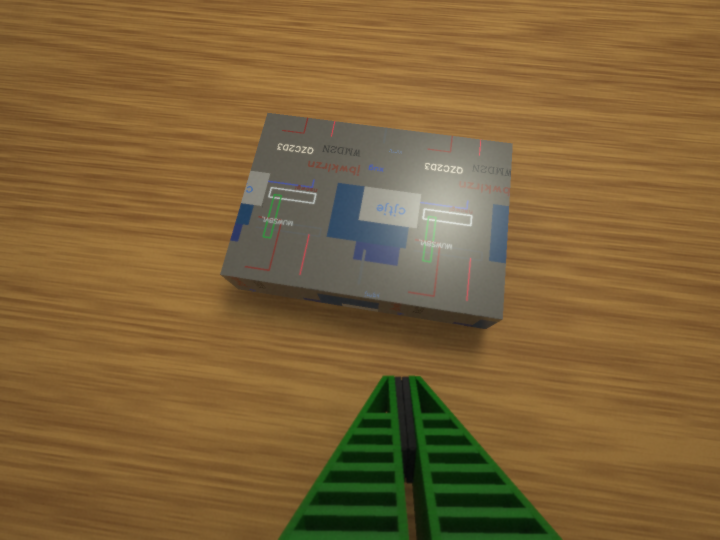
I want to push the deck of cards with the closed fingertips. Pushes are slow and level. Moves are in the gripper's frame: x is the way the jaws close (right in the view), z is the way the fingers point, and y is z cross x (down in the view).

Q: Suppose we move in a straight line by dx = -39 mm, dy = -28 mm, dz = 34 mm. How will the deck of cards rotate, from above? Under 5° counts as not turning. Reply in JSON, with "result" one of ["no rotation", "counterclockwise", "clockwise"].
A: {"result": "clockwise"}

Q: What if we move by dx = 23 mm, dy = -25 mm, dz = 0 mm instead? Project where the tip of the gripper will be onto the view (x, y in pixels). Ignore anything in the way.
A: (482, 335)

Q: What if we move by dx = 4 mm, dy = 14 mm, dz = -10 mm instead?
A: (414, 447)
